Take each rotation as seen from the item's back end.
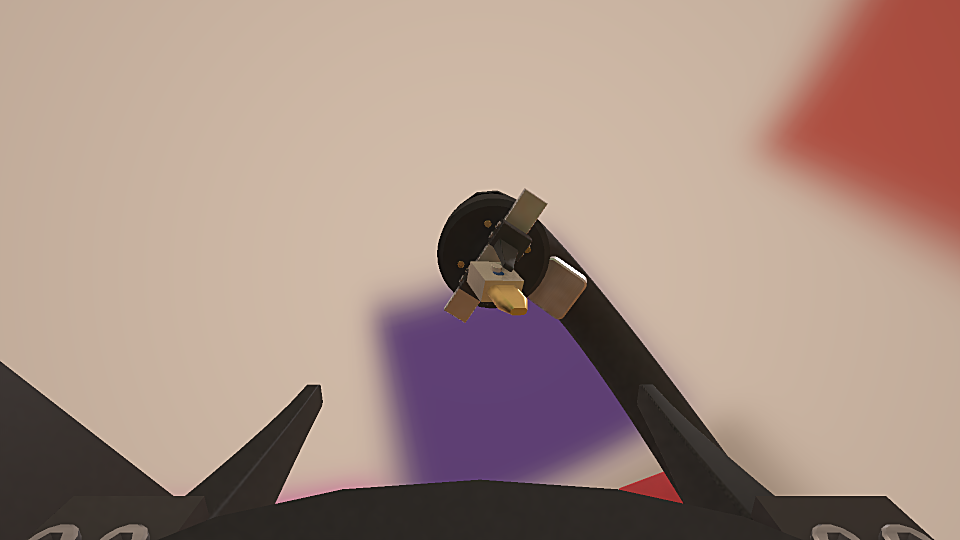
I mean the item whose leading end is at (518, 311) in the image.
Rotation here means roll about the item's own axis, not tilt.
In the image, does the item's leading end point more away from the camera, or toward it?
Toward
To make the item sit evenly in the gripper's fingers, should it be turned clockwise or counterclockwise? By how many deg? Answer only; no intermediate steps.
24 degrees counterclockwise
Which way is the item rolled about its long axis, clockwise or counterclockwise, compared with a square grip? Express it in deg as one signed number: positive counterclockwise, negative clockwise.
-24
